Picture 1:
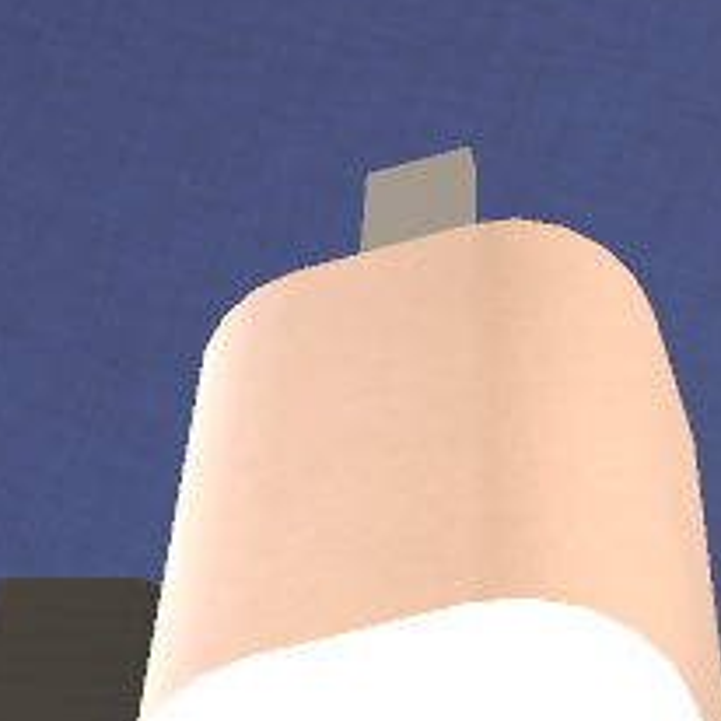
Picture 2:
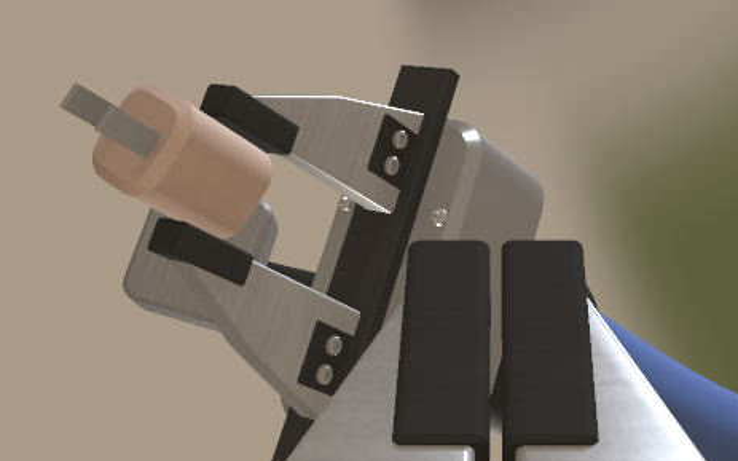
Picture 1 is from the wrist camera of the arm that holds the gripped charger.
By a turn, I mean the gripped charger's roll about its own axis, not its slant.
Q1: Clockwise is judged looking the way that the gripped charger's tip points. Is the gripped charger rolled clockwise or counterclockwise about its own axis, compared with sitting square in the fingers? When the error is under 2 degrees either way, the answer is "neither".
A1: counterclockwise

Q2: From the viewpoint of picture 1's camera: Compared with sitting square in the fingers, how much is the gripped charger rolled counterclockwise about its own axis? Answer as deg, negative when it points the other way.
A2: 16.6

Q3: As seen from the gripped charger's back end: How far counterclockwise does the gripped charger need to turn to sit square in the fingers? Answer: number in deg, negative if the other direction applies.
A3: -16.6
